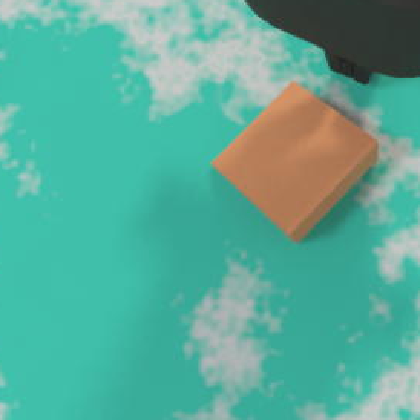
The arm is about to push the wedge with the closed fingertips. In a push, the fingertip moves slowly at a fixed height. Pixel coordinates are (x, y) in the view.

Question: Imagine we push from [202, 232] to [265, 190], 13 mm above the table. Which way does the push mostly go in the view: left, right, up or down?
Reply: right

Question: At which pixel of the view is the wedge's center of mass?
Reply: [304, 167]

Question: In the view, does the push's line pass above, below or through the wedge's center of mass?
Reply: Through it

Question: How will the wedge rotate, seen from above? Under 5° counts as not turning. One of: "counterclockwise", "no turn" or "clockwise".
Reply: no turn
